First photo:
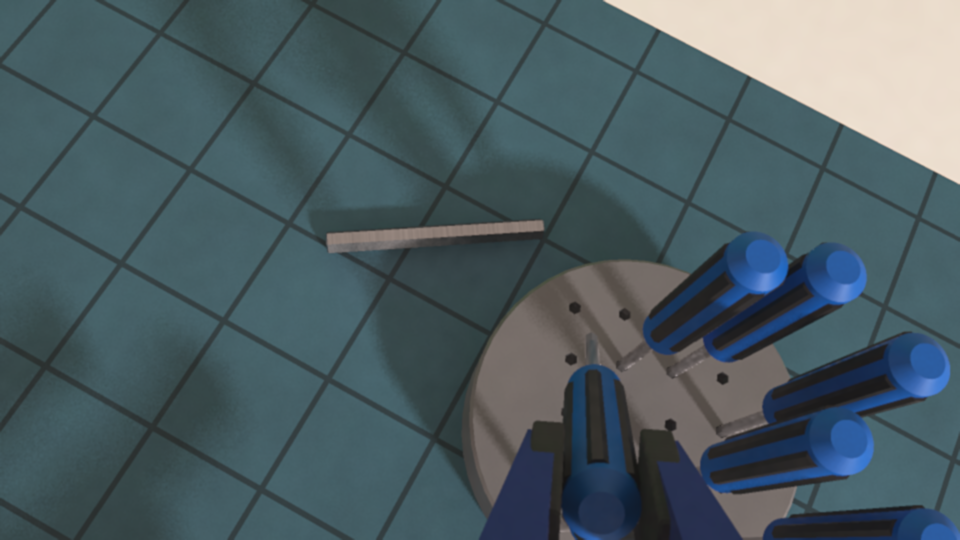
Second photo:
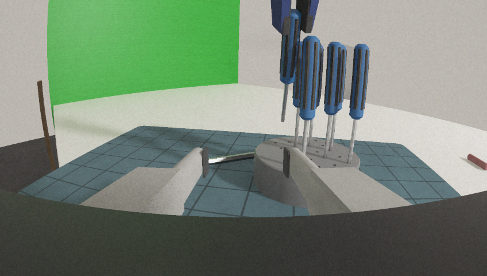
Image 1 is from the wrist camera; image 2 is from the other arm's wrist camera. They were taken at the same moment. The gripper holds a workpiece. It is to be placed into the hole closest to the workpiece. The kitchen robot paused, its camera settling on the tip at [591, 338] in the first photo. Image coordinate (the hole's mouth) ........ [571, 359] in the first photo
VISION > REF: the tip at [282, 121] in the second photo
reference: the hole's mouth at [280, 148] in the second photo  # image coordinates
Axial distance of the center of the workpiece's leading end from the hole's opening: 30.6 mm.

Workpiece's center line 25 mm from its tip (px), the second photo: [284, 103]
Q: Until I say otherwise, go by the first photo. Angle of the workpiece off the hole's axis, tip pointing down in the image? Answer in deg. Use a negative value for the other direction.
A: -27.3
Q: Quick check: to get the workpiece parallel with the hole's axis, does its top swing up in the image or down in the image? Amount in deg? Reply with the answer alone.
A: 27.3° up
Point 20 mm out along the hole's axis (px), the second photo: [282, 130]
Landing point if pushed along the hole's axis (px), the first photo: [571, 358]
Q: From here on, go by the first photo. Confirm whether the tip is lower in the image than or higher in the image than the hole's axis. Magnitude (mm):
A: 0.0 mm
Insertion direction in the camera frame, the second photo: [-0.02, 0.95, 0.30]
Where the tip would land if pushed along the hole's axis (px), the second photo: [280, 148]
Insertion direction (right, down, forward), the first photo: [-0.10, 0.31, 0.95]
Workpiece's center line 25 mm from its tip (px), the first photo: [592, 360]
